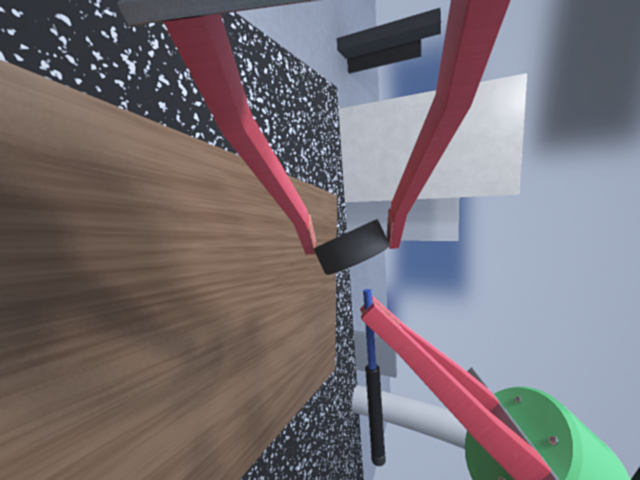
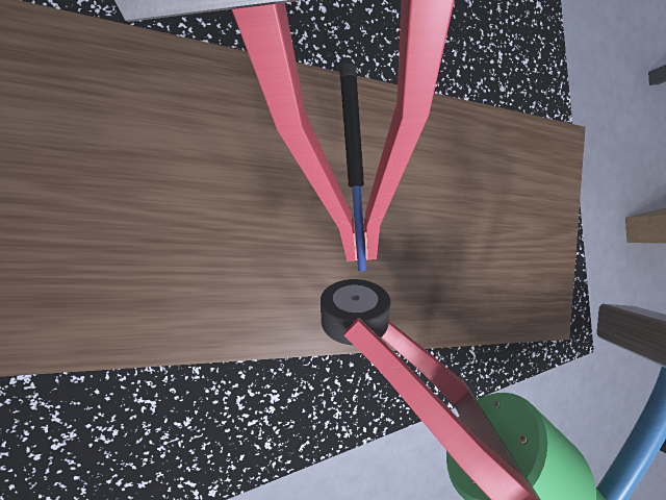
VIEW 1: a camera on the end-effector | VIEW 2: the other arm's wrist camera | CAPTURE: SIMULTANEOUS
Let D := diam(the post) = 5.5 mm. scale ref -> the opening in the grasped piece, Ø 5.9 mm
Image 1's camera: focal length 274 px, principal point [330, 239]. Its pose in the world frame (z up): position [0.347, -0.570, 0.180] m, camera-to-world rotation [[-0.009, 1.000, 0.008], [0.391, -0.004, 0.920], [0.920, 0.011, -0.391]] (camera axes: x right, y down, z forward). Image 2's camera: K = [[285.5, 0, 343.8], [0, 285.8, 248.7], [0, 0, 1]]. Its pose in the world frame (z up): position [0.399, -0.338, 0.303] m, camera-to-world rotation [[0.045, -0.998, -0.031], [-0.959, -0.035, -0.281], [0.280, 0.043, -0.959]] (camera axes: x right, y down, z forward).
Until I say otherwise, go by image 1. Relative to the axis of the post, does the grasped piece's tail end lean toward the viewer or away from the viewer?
away

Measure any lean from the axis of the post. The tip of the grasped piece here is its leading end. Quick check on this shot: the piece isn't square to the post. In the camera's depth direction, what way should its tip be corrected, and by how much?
Away from the camera, 5.3°

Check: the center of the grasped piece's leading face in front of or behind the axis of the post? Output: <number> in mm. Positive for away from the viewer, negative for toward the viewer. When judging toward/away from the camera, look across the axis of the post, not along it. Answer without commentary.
5.7

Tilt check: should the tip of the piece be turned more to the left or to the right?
left
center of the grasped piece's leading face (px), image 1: [357, 260]
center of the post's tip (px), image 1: [367, 290]
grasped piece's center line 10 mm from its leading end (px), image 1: [351, 246]
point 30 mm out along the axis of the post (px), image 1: [364, 243]
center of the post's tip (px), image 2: [362, 270]
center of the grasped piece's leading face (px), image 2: [355, 297]
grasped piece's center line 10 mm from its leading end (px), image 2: [355, 309]
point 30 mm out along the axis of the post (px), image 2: [365, 316]
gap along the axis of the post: 18.8 mm
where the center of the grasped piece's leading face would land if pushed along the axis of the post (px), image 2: [353, 269]
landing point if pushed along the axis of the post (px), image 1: [359, 287]

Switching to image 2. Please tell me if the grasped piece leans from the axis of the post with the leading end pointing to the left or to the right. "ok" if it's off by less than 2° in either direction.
right

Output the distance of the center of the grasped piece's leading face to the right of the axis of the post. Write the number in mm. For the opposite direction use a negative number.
-5.8

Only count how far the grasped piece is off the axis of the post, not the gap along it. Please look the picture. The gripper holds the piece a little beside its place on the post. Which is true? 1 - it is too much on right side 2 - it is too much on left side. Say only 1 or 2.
2
